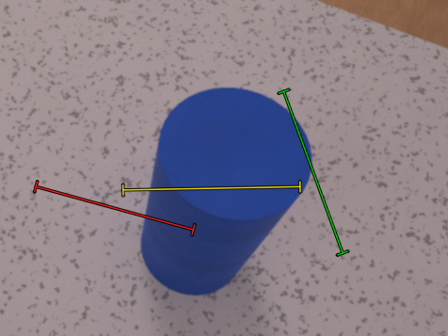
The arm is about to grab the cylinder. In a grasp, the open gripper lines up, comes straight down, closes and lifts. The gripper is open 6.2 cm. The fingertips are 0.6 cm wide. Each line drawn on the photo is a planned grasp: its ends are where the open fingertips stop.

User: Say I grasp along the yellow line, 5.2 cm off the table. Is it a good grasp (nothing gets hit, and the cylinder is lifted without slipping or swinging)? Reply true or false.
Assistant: true
